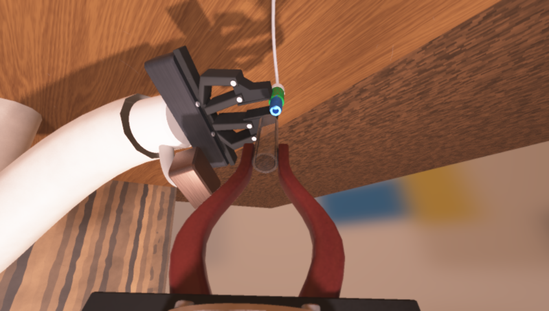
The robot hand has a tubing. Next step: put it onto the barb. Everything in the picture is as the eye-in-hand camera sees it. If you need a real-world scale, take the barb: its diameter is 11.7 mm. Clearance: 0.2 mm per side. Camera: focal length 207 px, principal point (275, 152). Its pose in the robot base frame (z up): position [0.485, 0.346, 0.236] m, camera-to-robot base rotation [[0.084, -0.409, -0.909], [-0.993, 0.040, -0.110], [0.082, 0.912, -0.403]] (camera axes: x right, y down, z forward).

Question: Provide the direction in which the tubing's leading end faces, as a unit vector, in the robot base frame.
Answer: [-0.51, -0.13, -0.85]
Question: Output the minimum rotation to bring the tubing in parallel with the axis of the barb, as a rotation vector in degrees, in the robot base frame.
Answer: [-1, -3, 1]
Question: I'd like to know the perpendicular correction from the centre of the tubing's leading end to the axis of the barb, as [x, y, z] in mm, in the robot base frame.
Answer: [0.3, -4.4, 0.6]
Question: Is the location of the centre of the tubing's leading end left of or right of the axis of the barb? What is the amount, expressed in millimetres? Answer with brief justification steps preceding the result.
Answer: Leading end at (268, 123), barb at (275, 110)
Gap along the axis ≈ 22.0 mm
Pushed straight on, it lands at (270, 110)
Its miss has a component of 5.1 px left
Scale that way ≈ 1.15 px/mm
Offset = 5.1 / 1.15 = 4.4 mm
=> left, 4.4 mm
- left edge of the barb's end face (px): (270, 110)
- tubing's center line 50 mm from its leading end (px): (265, 161)
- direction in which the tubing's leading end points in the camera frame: [0.01, -0.57, 0.82]
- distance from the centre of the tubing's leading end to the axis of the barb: 4.5 mm
